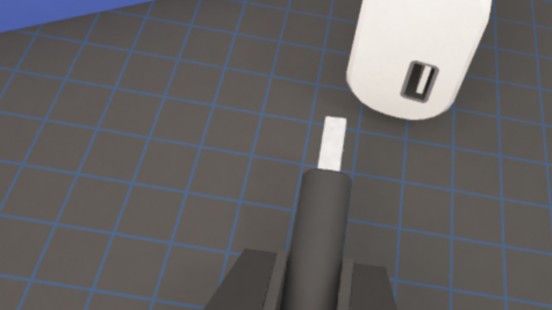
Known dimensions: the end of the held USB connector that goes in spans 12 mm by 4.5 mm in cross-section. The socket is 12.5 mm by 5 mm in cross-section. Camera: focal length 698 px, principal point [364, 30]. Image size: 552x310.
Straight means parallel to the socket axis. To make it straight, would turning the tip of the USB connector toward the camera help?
No

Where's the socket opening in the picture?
[419, 82]

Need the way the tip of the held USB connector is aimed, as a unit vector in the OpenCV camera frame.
[0.11, -0.84, 0.53]

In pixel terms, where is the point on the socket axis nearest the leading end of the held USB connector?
[403, 151]

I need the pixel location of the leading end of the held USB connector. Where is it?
[335, 128]

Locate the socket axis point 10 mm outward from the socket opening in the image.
[411, 115]

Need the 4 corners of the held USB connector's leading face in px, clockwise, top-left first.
[325, 115], [347, 118], [344, 141], [324, 138]

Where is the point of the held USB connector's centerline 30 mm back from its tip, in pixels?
[314, 271]

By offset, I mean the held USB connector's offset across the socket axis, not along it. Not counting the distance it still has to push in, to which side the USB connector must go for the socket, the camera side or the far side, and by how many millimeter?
To the far side, 1.6 mm.

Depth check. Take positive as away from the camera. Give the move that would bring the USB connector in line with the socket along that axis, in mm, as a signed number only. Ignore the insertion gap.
+1.6

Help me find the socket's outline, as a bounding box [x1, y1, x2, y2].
[403, 62, 435, 100]

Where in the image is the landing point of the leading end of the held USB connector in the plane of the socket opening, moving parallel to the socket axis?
[356, 60]

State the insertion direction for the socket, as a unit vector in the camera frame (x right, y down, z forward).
[0.22, -0.70, 0.68]

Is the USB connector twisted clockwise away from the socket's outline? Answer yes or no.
No

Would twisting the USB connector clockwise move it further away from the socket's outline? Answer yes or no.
No

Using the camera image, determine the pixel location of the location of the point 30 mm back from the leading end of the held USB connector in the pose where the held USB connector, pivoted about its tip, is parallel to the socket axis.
[295, 257]

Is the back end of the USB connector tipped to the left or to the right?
right

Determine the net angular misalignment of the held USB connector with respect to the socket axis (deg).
13 degrees
